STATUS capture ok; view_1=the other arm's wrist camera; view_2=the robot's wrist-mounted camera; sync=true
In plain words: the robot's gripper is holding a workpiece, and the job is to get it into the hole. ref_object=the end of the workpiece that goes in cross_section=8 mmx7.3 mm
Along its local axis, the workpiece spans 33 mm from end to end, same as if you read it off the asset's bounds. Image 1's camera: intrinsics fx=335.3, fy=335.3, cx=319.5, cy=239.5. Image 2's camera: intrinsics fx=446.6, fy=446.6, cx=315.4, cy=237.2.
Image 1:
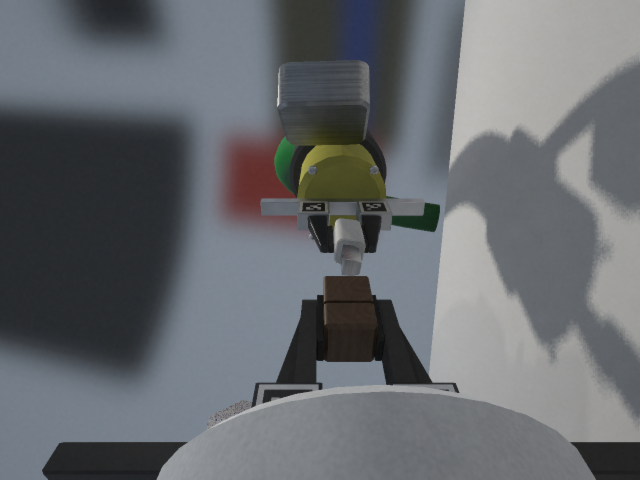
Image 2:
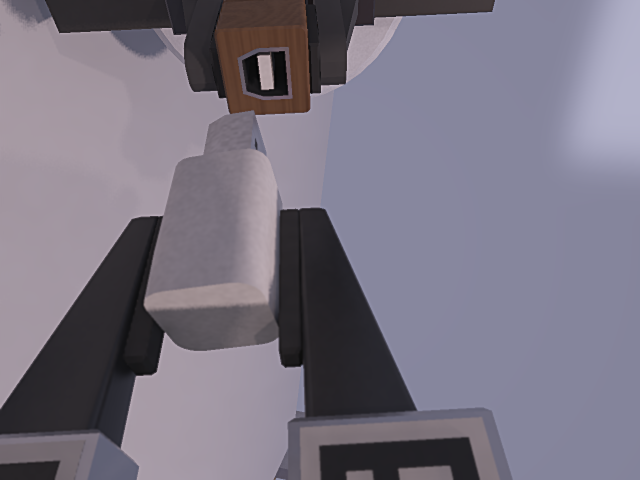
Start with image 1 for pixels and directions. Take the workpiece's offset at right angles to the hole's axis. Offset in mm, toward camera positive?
-1.8 mm
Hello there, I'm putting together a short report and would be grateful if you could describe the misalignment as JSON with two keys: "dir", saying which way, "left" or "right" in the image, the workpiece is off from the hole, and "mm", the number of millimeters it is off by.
{"dir": "right", "mm": 3.7}
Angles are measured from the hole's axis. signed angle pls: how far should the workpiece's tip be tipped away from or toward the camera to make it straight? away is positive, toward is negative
+2.7°
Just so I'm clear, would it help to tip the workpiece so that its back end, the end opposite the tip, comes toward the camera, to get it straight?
Yes
